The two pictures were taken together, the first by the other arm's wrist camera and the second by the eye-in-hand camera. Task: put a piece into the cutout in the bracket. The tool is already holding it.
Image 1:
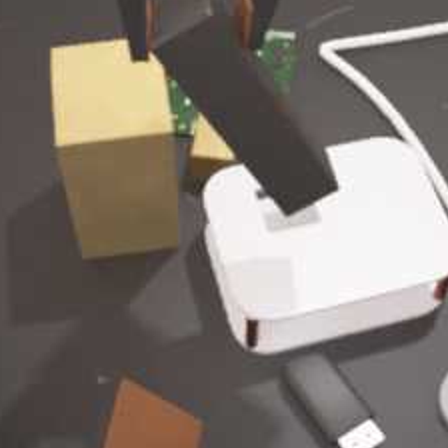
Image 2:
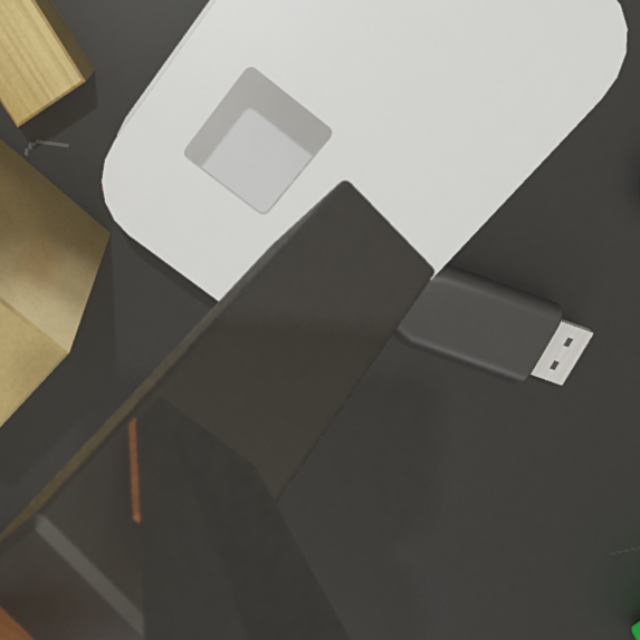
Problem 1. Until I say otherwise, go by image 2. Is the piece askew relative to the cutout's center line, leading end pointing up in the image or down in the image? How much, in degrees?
14.2 deg up

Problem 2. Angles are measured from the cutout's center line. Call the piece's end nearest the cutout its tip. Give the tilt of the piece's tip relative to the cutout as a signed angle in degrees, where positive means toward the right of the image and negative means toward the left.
+27.3°

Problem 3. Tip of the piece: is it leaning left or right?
Right.

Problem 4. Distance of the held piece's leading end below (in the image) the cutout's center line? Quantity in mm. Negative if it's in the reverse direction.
10.9

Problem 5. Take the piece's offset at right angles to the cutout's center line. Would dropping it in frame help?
No

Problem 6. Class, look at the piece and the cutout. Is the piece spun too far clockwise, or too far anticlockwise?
clockwise

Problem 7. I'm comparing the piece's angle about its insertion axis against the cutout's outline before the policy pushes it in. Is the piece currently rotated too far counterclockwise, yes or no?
No.

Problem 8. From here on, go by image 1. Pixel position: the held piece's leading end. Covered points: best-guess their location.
(308, 185)

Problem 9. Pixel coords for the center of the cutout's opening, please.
(287, 205)

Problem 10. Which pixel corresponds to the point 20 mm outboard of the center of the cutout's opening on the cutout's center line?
(290, 174)

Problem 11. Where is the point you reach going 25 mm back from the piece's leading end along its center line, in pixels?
(273, 139)

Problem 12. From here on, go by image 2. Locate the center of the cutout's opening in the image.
(257, 143)

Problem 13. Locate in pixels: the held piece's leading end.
(351, 256)

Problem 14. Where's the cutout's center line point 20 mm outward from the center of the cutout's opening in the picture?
(261, 164)

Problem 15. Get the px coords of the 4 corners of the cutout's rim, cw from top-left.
(249, 63), (335, 131), (264, 217), (180, 153)

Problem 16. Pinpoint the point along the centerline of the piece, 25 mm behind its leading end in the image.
(286, 336)

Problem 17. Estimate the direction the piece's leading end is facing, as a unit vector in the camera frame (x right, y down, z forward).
[0.54, -0.57, 0.62]

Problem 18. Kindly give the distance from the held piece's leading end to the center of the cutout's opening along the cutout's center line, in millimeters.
38.4

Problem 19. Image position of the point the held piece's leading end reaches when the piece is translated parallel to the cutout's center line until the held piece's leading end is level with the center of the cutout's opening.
(327, 199)

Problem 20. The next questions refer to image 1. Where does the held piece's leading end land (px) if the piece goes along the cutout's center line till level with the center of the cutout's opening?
(300, 244)

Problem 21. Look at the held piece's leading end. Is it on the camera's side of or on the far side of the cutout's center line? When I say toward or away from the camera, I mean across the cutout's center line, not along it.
camera's side
